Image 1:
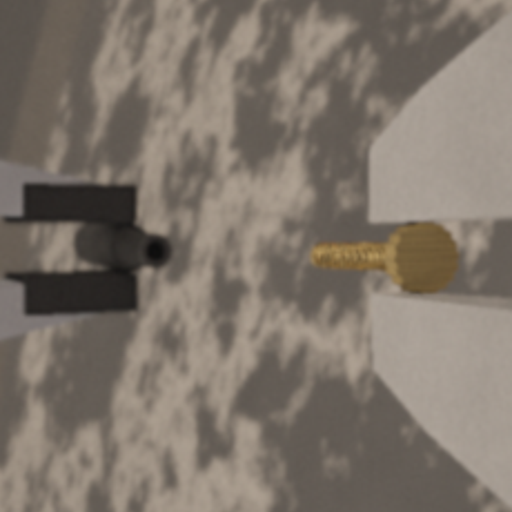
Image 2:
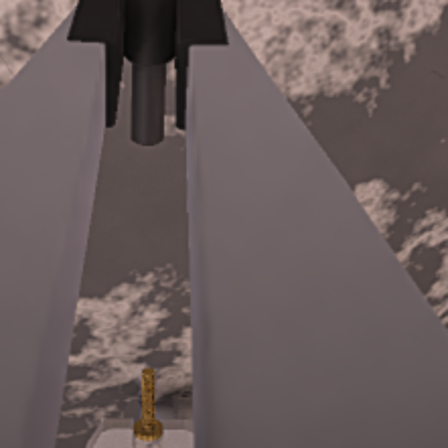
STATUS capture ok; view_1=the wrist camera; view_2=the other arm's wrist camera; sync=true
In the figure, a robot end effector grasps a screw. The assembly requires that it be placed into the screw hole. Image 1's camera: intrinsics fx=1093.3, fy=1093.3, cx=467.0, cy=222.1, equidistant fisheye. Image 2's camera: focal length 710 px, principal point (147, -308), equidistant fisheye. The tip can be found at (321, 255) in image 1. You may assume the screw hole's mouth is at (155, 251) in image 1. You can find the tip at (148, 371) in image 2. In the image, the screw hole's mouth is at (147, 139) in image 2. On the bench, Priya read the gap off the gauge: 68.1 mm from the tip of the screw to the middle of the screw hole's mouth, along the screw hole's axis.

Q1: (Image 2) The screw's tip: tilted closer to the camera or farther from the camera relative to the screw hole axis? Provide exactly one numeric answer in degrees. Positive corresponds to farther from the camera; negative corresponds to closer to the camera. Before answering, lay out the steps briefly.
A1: Tip at (148, 371)
20 mm back along its center line: (148, 419)
If it were straight, that would be at (146, 418)
The difference has a component of 1.3 px closer to the camera
At about 2.81 px/mm, that's 1.3 / 2.81 = 0.5 mm
Its tail end leans asin(0.5 / 20) = 1° that way, so its tip points farther from the camera
So: 1
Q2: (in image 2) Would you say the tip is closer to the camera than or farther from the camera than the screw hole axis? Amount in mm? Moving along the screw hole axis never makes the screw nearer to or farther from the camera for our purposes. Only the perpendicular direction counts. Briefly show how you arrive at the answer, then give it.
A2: Image 2: tip at (148, 371), screw hole at (147, 139)
Image 1: tip at (321, 255), screw hole at (155, 251)
Let g be the gap along the axis, d the offset away from image 2's camera, and s the offset to the right in image 2
s ≈ 1.8 mm
In image 2 it looks 59.2 mm out along the axis: 0.87 g - 0.49 d = 59.2
In image 1 it looks 19.1 mm out along the axis: 0.28 g + 0.95 d - 0.12 s = 19.1
Solving: g = 68.2 mm, d = 0.2 mm
So: Farther, 0.2 mm
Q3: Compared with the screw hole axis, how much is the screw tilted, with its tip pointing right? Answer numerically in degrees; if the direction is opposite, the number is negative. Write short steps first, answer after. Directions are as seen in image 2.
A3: Tip at (148, 371)
20 mm back along its center line: (148, 419)
If it were straight, that would be at (146, 418)
The difference has a component of 2.2 px right
At about 4.26 px/mm, that's 2.2 / 4.26 = 0.5 mm
Its tail end leans asin(0.5 / 20) = 1° that way, so its tip points left
So: -1
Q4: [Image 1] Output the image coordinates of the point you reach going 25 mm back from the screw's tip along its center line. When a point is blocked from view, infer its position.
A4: (425, 257)
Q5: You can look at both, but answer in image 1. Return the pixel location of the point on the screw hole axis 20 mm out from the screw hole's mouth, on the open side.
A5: (191, 255)
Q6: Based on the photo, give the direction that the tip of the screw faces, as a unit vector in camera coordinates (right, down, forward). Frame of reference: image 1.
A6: [-0.52, 0.02, 0.86]
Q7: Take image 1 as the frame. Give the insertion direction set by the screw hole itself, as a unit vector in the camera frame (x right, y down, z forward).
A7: [-0.54, -0.01, 0.84]
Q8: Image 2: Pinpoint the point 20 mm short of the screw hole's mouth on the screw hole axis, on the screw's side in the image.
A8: (144, 220)
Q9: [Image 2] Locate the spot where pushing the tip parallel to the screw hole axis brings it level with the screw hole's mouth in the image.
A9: (156, 138)
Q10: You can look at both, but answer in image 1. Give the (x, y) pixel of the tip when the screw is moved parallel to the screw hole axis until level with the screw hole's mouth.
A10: (157, 240)
